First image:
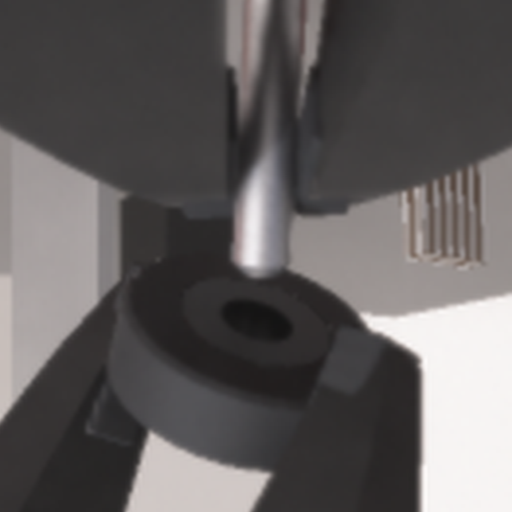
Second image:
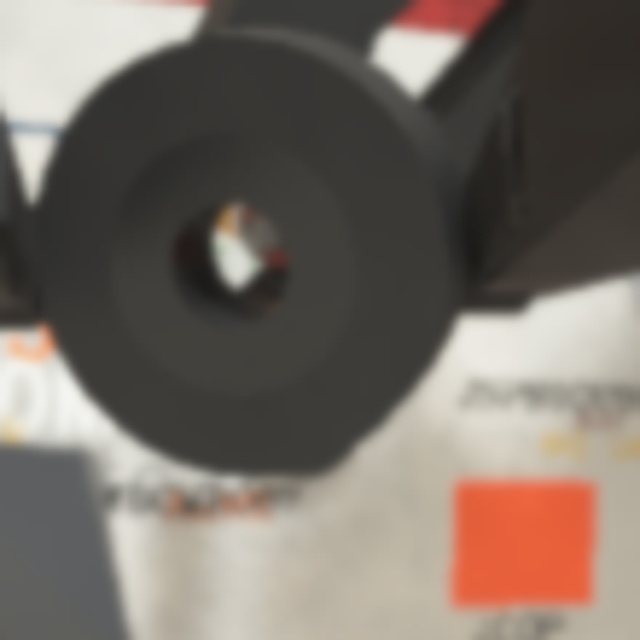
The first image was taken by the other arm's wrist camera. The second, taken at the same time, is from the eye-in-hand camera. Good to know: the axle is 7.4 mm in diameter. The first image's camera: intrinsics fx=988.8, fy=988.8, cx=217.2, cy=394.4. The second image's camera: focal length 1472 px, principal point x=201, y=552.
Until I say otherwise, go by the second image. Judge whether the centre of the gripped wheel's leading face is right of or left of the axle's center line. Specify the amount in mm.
1 mm left
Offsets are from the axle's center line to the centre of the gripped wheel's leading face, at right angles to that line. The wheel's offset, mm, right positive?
-1 mm
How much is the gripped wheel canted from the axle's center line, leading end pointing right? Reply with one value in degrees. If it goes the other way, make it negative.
21
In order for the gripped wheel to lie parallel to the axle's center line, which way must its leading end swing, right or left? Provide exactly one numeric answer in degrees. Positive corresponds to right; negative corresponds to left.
-21
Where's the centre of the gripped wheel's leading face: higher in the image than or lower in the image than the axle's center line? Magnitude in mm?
1 mm lower
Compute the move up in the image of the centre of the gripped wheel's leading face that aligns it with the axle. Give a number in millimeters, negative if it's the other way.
1
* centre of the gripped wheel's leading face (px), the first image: x=256, y=320
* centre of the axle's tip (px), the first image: x=261, y=274
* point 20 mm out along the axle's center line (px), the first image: x=254, y=422
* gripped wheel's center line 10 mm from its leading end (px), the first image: x=236, y=380
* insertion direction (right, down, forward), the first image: [0.03, -0.95, -0.32]
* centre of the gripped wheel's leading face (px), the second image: x=270, y=245
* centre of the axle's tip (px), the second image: x=278, y=228
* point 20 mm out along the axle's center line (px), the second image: x=295, y=262
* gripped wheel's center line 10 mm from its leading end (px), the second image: x=232, y=266
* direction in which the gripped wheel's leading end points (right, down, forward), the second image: [0.35, -0.35, 0.87]
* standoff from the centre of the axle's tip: 6 mm
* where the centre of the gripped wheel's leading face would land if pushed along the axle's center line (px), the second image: x=266, y=236
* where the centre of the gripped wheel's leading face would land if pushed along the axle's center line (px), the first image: x=259, y=272
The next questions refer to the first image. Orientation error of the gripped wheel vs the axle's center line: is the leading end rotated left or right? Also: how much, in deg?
13° right
